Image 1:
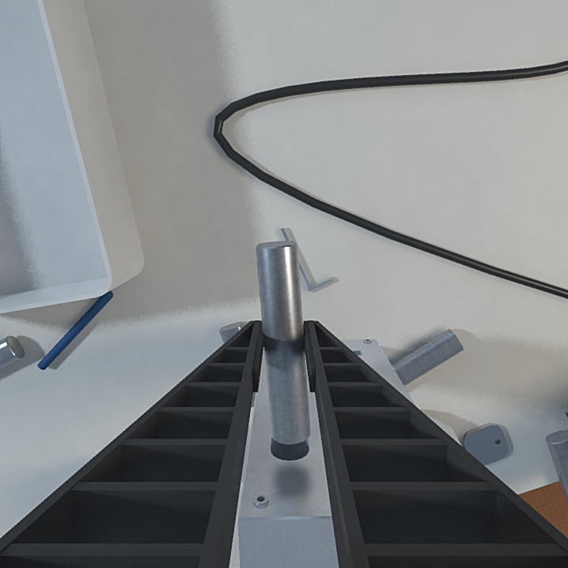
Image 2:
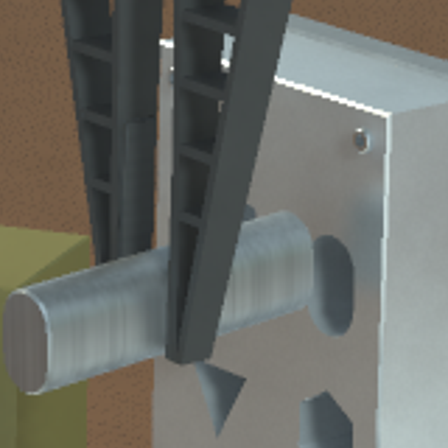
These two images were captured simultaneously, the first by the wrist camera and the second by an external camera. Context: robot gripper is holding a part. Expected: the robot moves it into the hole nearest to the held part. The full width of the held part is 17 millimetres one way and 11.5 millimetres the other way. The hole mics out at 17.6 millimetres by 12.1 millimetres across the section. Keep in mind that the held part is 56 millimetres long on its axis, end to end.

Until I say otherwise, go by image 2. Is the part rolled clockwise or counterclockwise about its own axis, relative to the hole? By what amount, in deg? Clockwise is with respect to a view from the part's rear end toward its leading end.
counterclockwise, 0.1°

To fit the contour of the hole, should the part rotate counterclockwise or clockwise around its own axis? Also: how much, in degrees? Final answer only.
clockwise, 0.1°

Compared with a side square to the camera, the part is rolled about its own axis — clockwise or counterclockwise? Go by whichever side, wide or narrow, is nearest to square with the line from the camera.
clockwise

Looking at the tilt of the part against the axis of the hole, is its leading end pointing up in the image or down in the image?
up

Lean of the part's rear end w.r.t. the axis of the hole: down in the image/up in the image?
down

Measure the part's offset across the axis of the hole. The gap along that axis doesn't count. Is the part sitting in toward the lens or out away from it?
in

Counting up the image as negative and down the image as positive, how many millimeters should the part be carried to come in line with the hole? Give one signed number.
+5.7 mm

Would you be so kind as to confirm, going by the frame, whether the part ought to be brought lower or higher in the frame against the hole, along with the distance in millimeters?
Lower, 5.7 mm

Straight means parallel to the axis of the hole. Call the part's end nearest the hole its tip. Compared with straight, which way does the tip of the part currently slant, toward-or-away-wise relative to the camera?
Away from the camera
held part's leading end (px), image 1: [291, 430]
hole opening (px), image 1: [289, 444]
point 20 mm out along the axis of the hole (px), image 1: [288, 385]
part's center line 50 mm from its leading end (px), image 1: [278, 265]
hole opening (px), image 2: [330, 286]
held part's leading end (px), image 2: [291, 260]
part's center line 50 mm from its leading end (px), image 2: [55, 333]
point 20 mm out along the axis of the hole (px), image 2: [237, 309]
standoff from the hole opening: 8.3 mm
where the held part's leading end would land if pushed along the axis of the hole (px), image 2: [329, 251]
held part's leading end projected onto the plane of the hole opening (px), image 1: [291, 455]

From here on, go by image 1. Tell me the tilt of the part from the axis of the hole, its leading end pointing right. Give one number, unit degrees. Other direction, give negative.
+3.0
